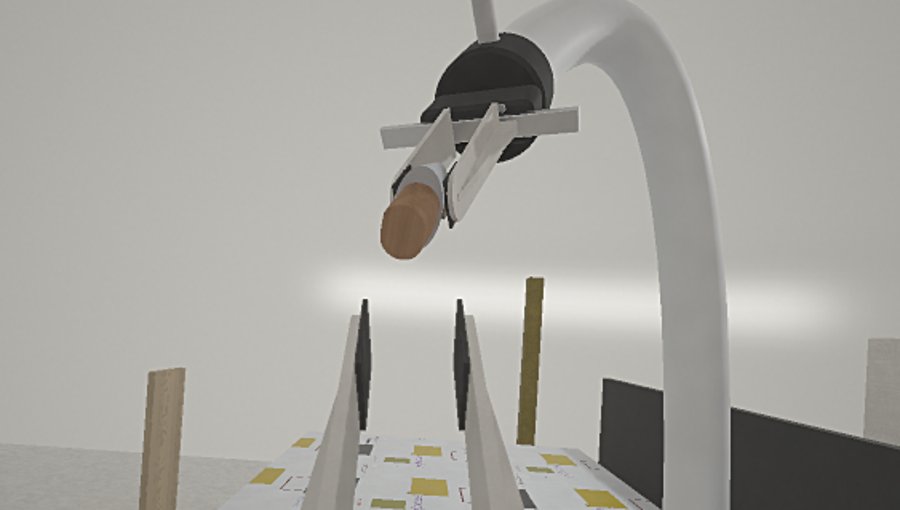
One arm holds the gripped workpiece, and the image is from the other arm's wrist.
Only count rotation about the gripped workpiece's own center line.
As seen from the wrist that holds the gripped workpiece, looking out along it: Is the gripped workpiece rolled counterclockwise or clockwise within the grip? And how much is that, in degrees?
21° counterclockwise
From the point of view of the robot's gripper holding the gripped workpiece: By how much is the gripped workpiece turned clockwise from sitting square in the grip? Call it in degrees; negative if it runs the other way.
-21
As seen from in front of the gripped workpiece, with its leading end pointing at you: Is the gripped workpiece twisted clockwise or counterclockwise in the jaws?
Clockwise
